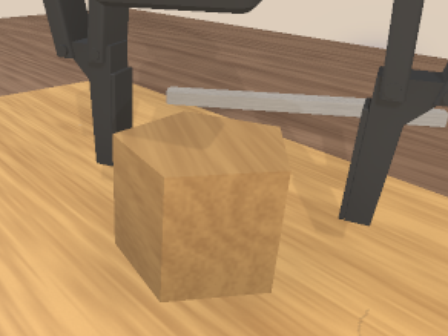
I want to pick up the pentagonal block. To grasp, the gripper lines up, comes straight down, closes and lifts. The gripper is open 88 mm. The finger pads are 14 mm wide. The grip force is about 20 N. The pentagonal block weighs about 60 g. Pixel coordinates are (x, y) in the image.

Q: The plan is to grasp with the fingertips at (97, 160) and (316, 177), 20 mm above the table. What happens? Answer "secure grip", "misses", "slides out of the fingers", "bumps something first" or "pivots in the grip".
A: slides out of the fingers
